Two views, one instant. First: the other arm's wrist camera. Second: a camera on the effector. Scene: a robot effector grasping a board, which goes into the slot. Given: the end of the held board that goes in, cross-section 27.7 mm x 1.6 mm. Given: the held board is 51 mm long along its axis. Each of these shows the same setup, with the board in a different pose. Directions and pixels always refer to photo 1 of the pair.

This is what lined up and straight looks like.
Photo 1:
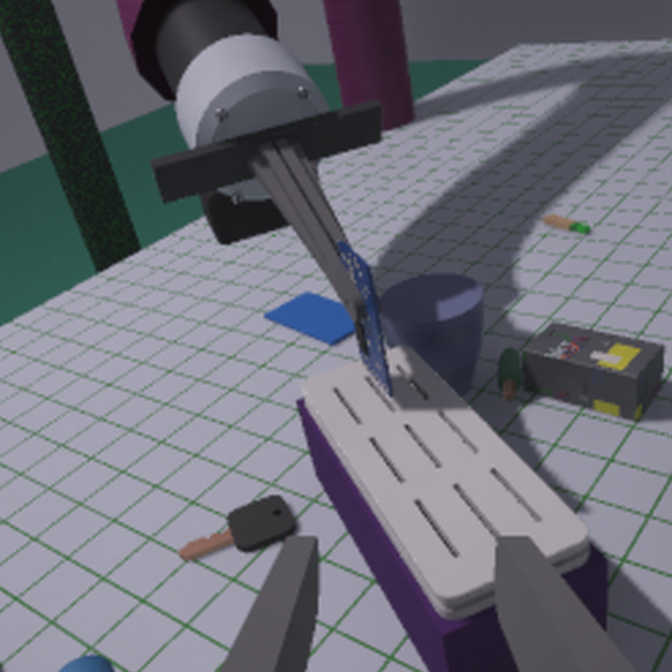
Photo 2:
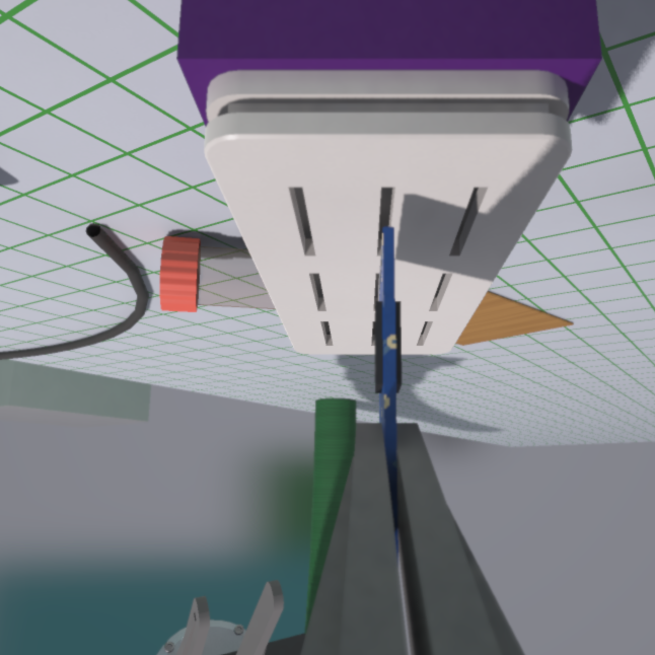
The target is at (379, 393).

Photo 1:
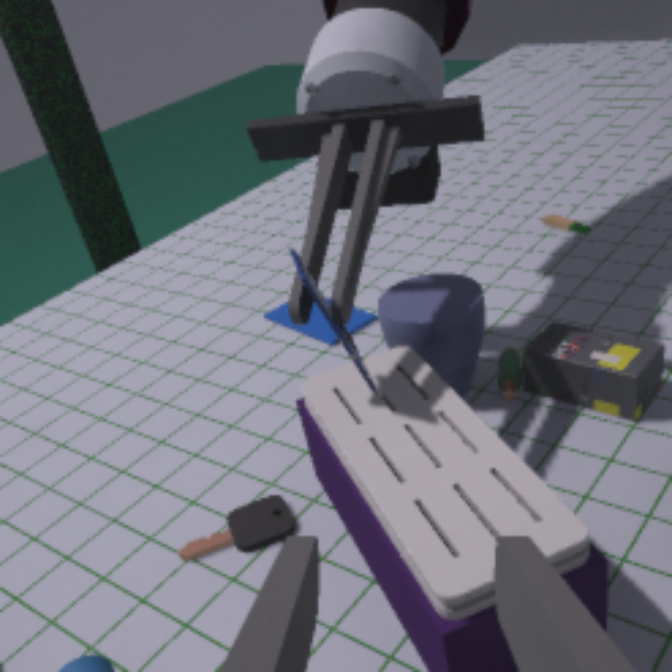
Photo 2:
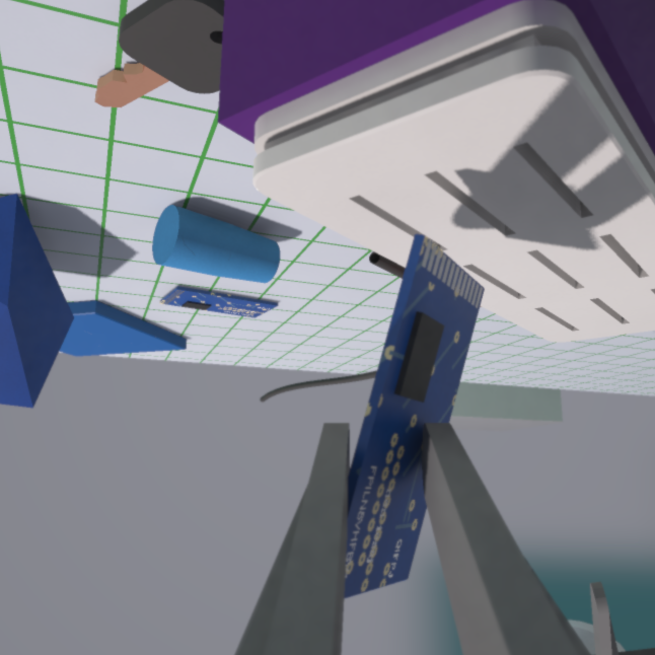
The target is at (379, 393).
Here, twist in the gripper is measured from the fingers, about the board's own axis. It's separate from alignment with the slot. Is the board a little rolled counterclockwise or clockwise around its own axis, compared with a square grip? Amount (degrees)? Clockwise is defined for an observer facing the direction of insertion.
28° counterclockwise

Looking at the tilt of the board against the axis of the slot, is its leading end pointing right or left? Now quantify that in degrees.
18° right

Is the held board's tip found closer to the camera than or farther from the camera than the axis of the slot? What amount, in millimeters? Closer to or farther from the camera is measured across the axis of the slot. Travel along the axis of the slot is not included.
1 mm farther
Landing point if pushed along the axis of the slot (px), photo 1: (370, 393)

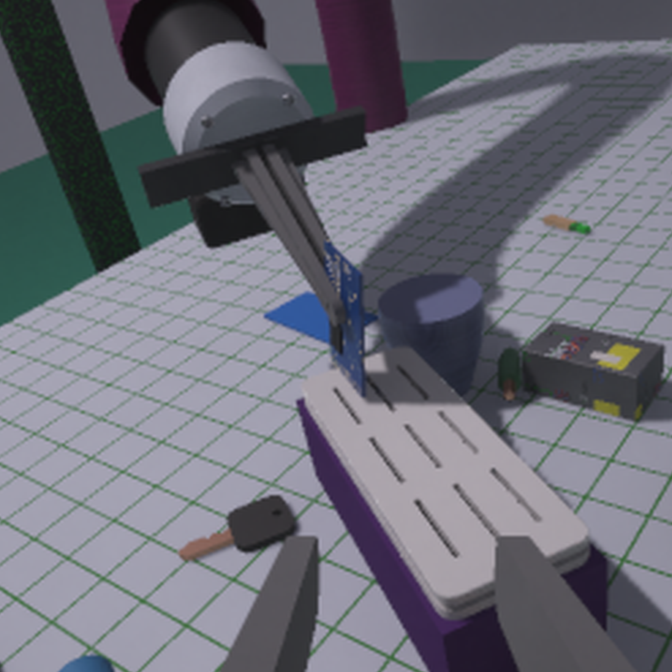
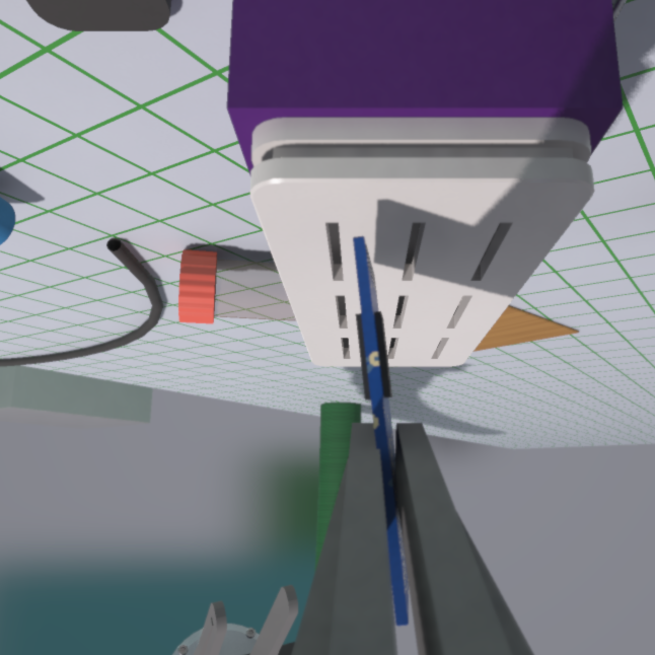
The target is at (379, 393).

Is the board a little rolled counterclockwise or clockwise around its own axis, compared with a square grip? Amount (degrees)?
4° counterclockwise

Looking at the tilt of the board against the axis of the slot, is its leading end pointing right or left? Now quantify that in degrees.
8° left

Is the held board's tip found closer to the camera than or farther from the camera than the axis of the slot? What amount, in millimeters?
8 mm farther
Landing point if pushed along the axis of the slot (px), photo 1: (349, 387)

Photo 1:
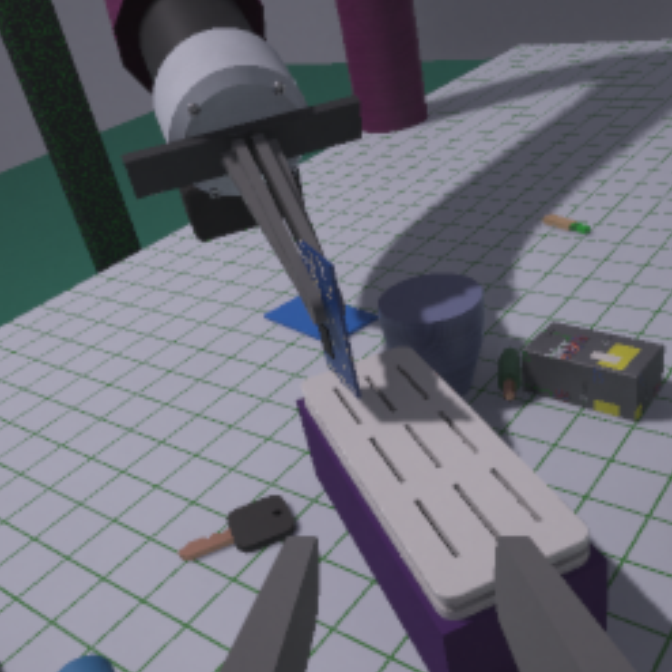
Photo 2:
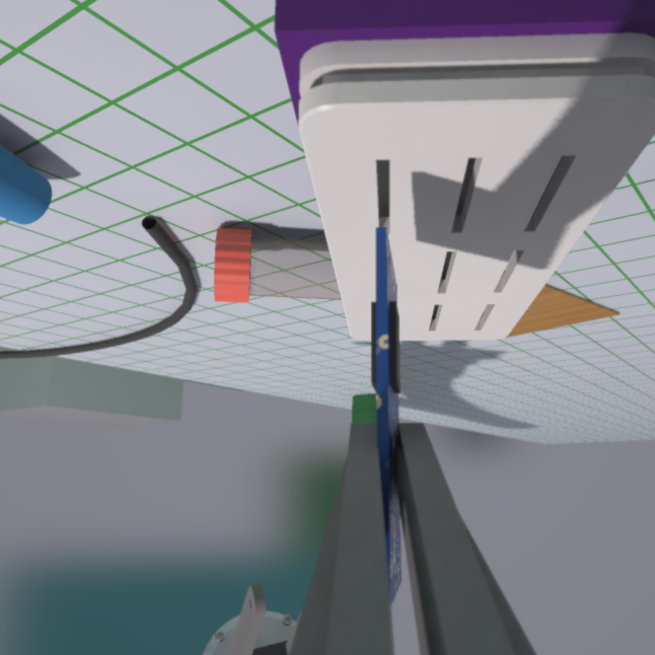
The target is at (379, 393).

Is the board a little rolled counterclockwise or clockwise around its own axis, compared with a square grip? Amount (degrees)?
6° counterclockwise

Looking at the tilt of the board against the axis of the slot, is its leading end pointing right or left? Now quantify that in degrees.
0°

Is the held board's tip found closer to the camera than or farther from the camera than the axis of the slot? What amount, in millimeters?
4 mm closer
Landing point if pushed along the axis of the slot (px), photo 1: (348, 405)
